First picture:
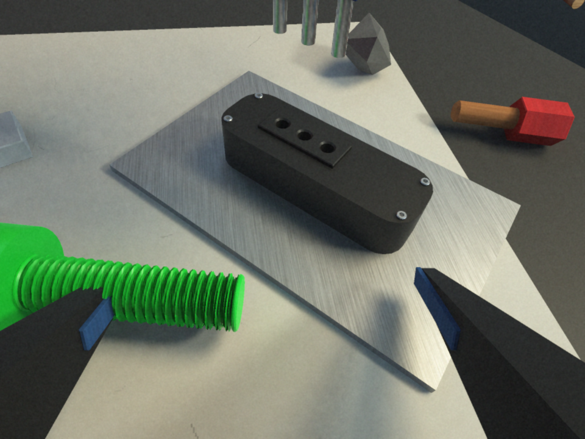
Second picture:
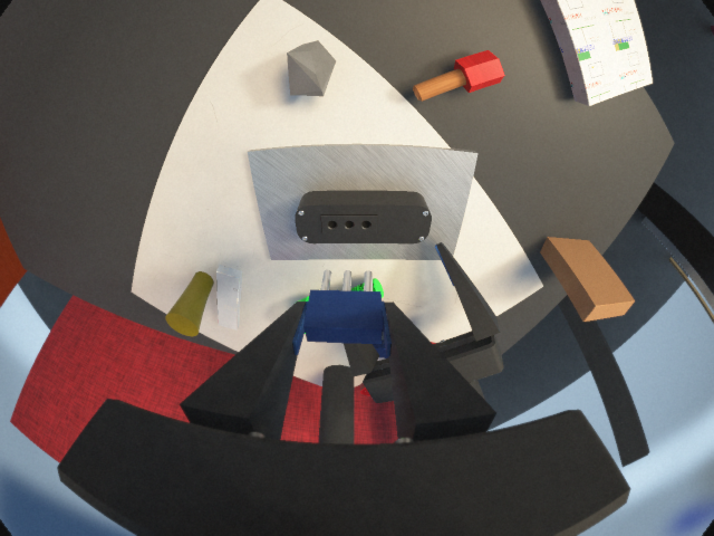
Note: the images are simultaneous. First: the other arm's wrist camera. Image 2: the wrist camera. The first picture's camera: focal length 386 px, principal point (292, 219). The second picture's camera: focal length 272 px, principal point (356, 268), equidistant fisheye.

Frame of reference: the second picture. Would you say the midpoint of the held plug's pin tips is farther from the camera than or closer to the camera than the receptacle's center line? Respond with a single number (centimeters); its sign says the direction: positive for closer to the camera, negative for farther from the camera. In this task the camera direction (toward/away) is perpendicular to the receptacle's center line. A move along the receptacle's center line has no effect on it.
-0.48

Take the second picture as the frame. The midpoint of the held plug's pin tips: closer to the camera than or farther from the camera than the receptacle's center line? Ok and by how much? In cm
Farther, 0.48 cm

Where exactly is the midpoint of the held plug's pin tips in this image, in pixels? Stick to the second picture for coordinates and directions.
(347, 273)

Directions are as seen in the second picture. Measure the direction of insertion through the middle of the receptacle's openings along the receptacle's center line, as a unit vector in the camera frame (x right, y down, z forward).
[0.00, -0.67, 0.74]

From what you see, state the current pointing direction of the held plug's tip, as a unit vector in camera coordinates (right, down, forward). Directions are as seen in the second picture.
[0.03, -0.67, 0.74]

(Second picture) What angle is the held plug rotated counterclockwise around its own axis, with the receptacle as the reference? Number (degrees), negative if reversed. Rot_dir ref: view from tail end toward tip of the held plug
0

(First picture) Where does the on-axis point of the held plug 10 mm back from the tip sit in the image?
(310, 11)

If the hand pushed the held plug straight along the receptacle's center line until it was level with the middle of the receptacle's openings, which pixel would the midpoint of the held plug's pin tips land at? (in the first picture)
(298, 140)

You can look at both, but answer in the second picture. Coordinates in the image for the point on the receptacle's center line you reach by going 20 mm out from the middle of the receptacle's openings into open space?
(348, 241)

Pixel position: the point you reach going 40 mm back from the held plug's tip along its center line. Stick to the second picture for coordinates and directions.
(343, 328)

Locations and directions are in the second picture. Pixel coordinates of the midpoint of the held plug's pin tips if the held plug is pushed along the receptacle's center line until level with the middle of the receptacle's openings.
(349, 230)

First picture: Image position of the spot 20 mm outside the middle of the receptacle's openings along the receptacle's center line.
(308, 95)

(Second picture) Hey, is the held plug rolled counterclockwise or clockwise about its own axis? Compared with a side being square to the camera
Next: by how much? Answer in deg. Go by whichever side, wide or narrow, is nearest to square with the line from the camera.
Counterclockwise, 5 degrees

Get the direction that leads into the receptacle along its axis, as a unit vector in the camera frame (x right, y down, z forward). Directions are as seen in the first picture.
[-0.06, 0.59, 0.80]

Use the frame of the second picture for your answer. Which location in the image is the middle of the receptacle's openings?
(349, 225)

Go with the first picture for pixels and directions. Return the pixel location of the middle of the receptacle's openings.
(304, 134)

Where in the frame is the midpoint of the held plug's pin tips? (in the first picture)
(308, 42)

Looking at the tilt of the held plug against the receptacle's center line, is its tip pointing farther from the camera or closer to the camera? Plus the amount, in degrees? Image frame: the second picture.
0 degrees
